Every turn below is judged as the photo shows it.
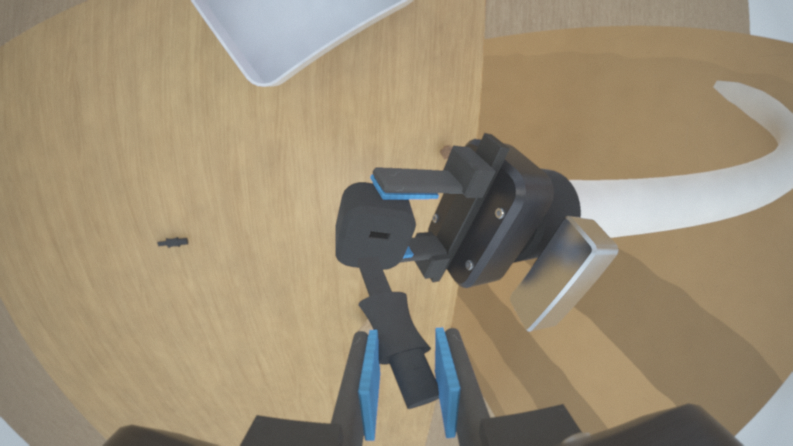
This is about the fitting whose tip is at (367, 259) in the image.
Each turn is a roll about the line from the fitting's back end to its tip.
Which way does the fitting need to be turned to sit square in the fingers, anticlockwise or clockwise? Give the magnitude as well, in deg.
anticlockwise, 17°

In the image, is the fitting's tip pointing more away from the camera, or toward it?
away
